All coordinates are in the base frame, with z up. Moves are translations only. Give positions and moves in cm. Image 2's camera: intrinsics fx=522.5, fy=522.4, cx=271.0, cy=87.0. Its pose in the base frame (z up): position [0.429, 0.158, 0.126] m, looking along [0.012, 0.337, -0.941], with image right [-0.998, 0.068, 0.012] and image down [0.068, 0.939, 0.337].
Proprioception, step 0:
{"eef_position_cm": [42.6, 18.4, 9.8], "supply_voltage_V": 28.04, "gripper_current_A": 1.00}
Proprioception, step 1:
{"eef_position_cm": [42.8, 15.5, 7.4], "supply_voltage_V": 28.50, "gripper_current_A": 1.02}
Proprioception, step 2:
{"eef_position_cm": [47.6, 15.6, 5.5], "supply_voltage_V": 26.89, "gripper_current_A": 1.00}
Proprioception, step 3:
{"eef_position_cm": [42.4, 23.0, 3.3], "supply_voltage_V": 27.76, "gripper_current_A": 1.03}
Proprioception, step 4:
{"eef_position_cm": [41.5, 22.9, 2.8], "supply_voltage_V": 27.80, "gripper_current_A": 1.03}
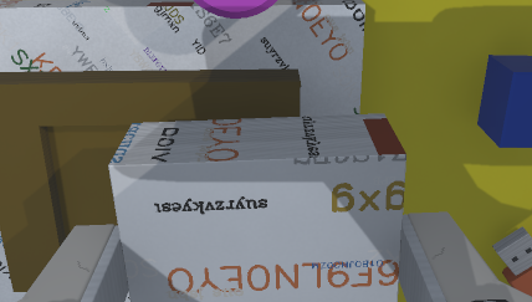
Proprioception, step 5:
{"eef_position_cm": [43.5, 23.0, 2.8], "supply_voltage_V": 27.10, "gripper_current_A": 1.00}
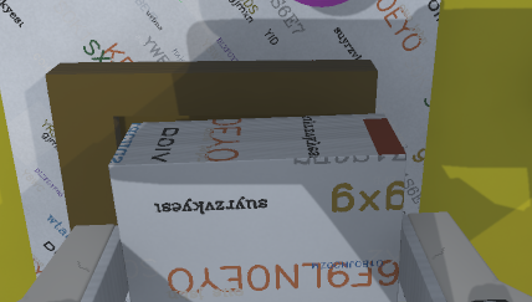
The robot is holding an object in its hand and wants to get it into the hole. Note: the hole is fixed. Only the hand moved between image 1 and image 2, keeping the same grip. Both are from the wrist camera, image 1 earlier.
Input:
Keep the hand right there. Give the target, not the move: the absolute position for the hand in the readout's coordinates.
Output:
[43.5, 23.0, 2.8]
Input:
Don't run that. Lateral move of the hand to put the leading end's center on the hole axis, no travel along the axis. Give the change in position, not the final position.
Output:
[0.8, 0.7, 0.0]
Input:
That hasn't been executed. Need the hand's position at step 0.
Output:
[42.6, 18.4, 9.8]
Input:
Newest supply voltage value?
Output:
27.10 V
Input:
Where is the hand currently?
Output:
[43.5, 23.0, 2.8]
